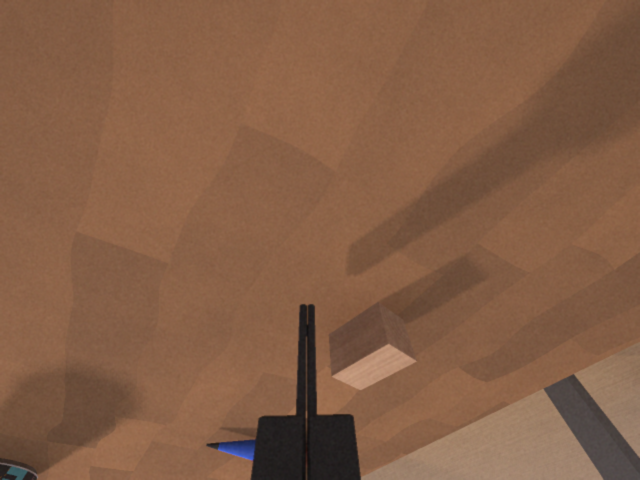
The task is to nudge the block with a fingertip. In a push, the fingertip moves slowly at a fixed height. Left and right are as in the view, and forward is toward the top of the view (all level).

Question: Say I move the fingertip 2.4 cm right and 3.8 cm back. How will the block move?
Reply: It slides, and turns counterclockwise by about 40° (seen from above).
